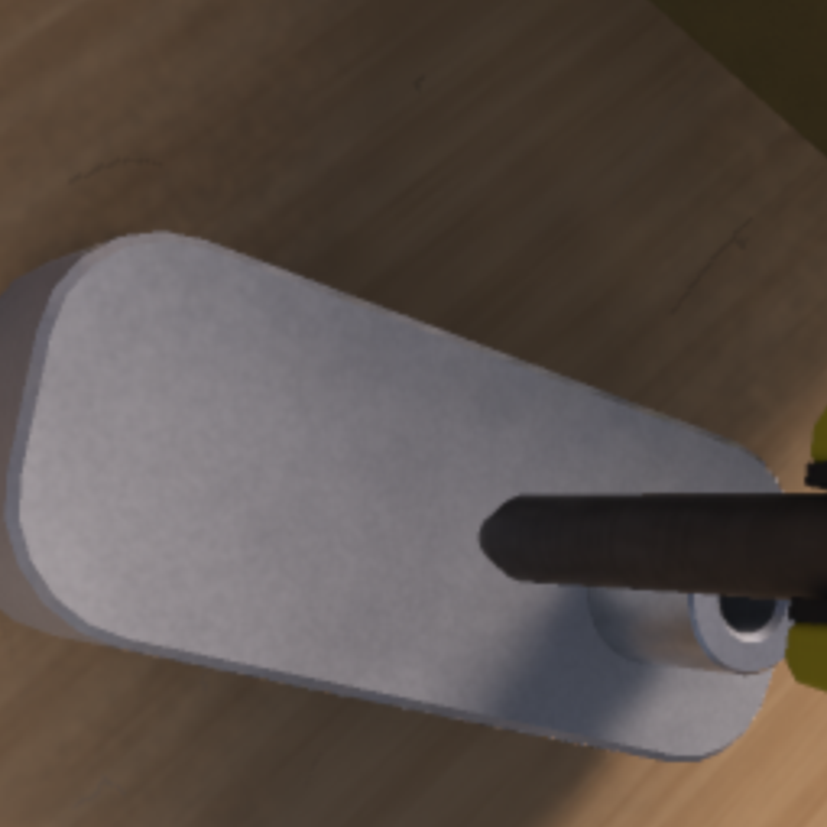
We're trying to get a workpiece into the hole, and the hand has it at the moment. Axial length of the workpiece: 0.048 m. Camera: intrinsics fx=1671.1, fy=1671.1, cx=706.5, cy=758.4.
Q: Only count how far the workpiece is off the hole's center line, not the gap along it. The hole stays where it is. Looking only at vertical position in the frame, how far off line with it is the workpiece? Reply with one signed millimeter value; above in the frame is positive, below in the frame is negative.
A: +3.8 mm
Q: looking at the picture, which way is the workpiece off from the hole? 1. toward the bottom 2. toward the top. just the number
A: 2
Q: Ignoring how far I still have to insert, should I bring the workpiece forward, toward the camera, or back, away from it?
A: I should bring it back.
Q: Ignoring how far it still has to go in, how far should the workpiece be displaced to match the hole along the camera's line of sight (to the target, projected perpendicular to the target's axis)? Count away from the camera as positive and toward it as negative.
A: +29.5 mm
